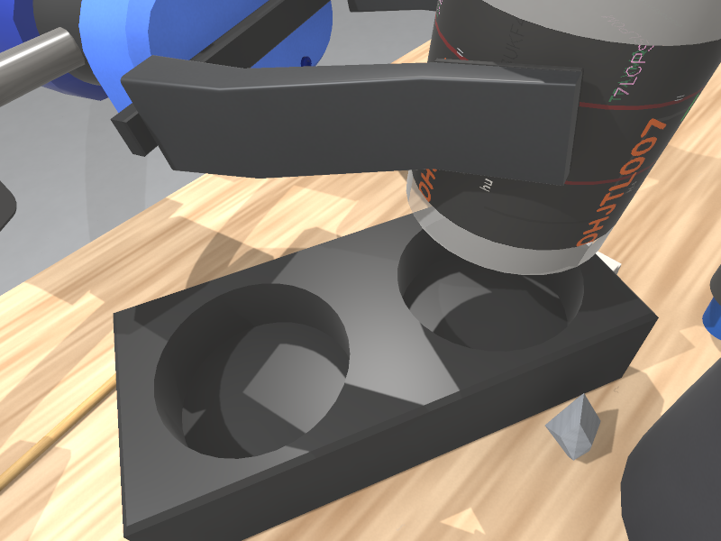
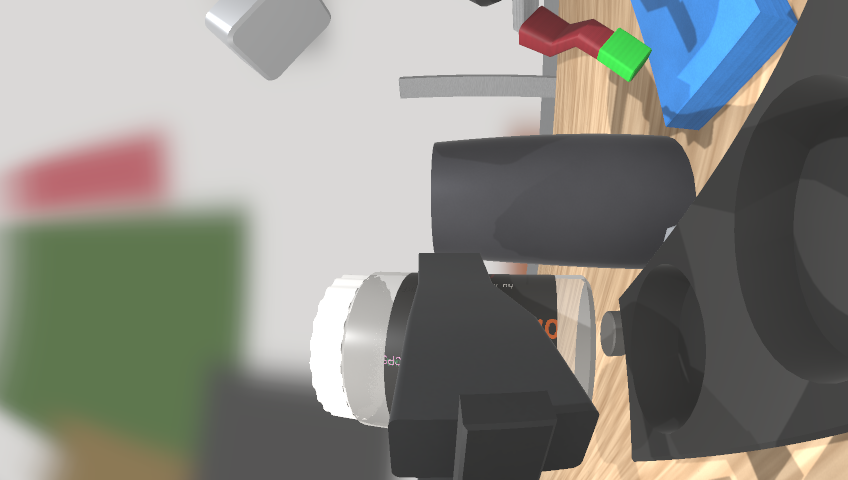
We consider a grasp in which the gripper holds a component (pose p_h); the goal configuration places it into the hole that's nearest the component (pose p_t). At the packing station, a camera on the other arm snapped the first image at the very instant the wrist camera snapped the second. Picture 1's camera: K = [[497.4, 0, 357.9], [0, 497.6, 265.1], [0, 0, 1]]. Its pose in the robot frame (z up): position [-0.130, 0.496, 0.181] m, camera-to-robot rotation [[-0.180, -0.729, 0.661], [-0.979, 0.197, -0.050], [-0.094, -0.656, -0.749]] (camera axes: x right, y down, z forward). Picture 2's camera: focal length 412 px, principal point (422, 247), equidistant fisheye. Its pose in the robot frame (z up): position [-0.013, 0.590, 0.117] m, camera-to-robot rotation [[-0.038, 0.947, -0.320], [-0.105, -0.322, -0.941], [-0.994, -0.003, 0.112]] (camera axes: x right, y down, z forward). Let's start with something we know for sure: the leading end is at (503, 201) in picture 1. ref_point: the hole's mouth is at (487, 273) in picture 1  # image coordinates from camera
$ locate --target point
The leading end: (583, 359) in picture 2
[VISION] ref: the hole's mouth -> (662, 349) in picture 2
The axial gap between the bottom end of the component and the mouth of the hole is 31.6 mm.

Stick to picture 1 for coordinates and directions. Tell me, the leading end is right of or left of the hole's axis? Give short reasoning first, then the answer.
Leading end at (503, 201), hole at (487, 273)
Gap along the axis ≈ 31.6 mm
Pushed straight in, it lands at (492, 267)
Its miss has a component of 4.3 px right
Scale that way ≈ 2.88 px/mm
Offset = 4.3 / 2.88 = 1.5 mm
Answer: right
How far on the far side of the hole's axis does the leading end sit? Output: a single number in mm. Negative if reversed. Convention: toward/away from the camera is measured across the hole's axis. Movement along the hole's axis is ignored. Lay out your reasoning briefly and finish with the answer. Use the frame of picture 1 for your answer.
Picture 1: leading end at (503, 201), hole at (487, 273)
Picture 2: leading end at (583, 359), hole at (662, 349)
Let g be the gap along the axis, d the offset away from picture 1's camera, and s the offset to the right in picture 1
s ≈ 1.5 mm
In picture 1 it looks 22.8 mm out along the axis: 0.65 g + 0.76 d = 22.8
In picture 2 it looks 2.1 mm across the axis (down is positive): 0.92 d - 0.39 s = 2.1
Solving: g = 31.7 mm, d = 2.9 mm
Answer: 2.9
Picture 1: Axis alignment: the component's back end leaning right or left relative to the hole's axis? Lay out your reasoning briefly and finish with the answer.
Leading end at (503, 201)
50 mm back along its center line: (563, 45)
If it were straight, that would be at (530, 43)
The difference has a component of 34.0 px right
At about 4.45 px/mm, that's 34.0 / 4.45 = 7.6 mm
Its back end leans asin(7.6 / 50) = 9° that way, so its leading end points left
Answer: right
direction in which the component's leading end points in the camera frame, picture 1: [-0.06, 0.64, 0.77]
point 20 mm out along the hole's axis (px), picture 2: (614, 352)
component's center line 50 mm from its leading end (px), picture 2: (450, 354)
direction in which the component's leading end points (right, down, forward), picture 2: [0.96, 0.01, -0.26]
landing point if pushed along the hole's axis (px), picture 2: (659, 354)
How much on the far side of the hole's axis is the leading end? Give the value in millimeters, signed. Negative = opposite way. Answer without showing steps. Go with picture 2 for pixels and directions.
2.5
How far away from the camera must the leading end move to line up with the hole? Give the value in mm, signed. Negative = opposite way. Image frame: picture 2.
-2.5
